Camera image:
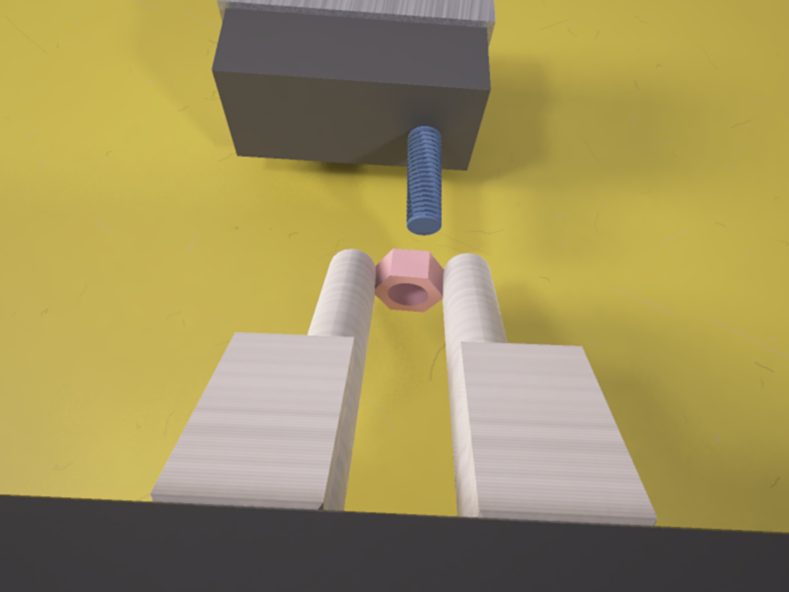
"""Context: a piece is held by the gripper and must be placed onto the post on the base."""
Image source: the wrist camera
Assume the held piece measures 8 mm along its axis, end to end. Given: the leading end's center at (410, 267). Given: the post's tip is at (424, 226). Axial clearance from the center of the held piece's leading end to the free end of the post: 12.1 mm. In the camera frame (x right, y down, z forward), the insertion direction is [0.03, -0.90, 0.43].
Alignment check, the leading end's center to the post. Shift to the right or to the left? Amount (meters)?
0.0035 m right

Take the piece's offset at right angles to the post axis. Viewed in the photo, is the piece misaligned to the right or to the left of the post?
Left

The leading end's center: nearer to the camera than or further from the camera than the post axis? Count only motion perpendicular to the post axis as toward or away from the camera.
Further

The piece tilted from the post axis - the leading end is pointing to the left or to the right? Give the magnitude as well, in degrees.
3.7° right

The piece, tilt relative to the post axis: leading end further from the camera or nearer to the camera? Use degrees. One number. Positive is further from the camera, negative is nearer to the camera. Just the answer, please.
+7.7

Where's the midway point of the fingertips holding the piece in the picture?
(409, 281)

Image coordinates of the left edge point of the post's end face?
(406, 226)

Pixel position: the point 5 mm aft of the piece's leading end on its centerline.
(409, 283)

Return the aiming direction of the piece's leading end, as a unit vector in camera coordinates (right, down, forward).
[0.10, -0.84, 0.54]

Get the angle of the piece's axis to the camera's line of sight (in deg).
54.3

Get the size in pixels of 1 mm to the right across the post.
3.7

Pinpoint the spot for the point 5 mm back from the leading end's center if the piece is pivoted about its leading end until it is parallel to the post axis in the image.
(410, 284)

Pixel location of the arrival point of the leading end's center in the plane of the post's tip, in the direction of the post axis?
(411, 228)
